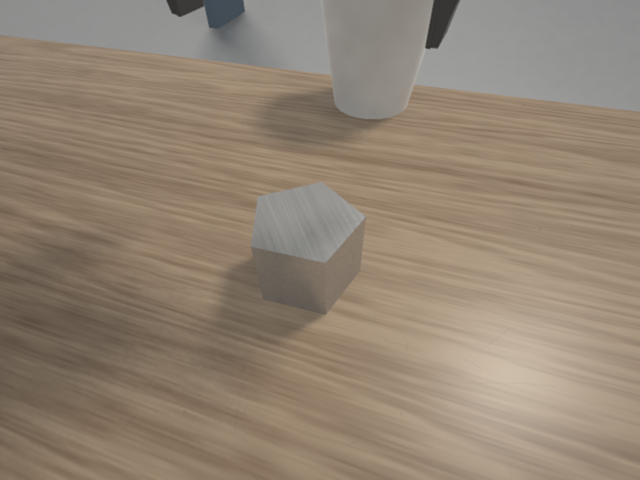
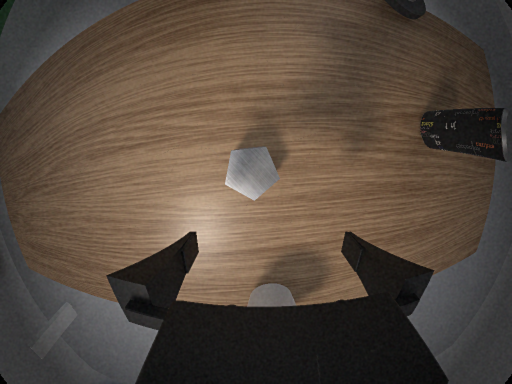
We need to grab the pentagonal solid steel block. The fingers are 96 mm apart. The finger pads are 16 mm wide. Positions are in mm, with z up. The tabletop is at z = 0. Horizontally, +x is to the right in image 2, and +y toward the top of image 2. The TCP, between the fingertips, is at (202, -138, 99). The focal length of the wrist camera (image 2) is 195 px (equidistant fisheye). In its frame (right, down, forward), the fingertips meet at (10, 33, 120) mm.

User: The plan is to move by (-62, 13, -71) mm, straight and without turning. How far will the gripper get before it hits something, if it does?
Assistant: About 83 mm

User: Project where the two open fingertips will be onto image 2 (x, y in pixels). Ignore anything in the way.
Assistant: (160, 193) and (252, 195)

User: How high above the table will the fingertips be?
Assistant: 28 mm
